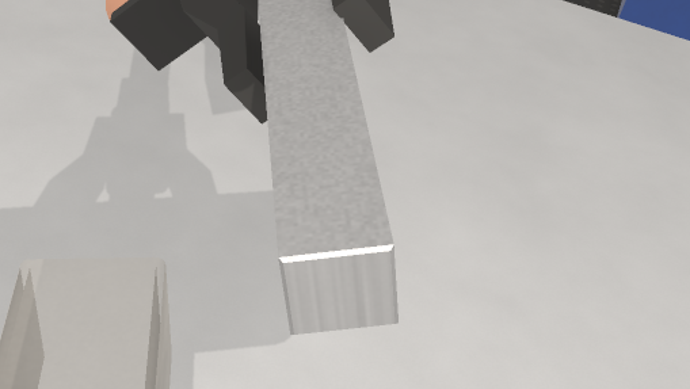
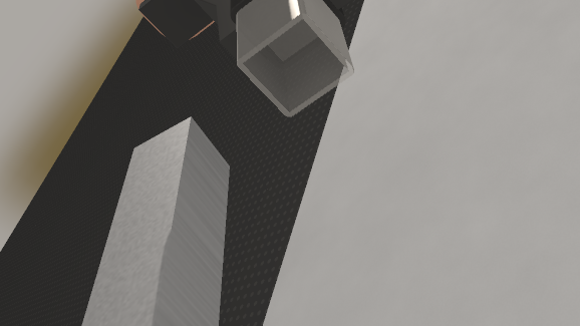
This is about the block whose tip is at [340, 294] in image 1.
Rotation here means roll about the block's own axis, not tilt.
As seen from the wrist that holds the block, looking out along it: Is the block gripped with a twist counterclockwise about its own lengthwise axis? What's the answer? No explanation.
yes
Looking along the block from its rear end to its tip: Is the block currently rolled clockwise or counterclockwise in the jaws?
counterclockwise
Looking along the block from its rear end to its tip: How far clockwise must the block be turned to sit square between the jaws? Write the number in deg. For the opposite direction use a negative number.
31
